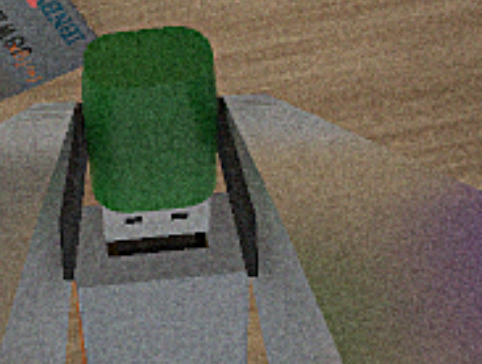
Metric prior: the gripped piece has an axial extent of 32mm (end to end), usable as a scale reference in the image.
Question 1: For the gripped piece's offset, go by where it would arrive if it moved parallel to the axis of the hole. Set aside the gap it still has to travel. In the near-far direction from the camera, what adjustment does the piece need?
Move it farther from the camera.
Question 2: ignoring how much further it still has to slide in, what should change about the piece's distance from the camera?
make it farther
